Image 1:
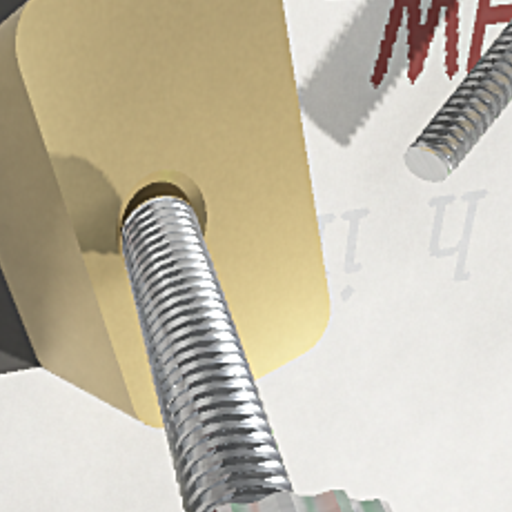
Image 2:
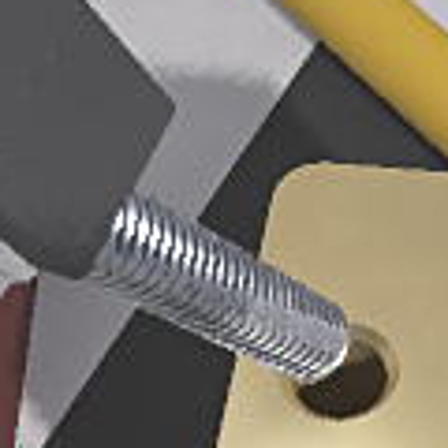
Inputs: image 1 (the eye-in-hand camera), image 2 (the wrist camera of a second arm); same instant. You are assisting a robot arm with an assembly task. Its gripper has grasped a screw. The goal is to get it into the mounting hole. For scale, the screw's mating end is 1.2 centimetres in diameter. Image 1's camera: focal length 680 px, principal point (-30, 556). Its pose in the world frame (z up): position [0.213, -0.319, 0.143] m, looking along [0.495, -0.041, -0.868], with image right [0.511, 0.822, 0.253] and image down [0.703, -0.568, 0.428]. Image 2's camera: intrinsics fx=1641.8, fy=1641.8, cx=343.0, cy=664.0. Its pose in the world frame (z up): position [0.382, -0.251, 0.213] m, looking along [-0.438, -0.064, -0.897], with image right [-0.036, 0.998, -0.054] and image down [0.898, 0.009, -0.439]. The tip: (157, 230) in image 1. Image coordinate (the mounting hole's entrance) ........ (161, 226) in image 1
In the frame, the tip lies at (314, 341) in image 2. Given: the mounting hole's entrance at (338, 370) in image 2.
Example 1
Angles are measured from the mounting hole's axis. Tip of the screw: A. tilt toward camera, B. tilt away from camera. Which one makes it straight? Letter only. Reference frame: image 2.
A

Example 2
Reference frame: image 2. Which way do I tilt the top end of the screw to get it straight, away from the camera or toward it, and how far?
Away from the camera, 17 degrees

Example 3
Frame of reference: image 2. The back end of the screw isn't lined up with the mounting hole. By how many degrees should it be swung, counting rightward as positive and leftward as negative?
+28°

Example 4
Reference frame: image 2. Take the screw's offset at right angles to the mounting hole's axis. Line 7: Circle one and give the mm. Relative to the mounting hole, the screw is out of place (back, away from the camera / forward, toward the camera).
Back, away from the camera, 1.7 mm

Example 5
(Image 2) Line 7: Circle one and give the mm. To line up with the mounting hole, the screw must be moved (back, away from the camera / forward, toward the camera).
Forward, toward the camera, 1.7 mm
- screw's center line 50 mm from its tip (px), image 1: (227, 466)
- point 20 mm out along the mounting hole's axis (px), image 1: (232, 227)
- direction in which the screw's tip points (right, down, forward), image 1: [-0.01, -0.83, 0.56]
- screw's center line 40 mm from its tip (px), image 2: (135, 247)
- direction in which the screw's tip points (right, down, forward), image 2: [0.49, 0.10, 0.86]
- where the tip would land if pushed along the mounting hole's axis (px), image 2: (316, 362)
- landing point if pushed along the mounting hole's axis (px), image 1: (143, 230)

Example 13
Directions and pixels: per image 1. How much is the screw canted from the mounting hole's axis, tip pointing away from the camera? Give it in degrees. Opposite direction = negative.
13

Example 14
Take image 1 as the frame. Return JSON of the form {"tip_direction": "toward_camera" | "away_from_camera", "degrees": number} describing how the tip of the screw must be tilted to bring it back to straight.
{"tip_direction": "toward_camera", "degrees": 13}
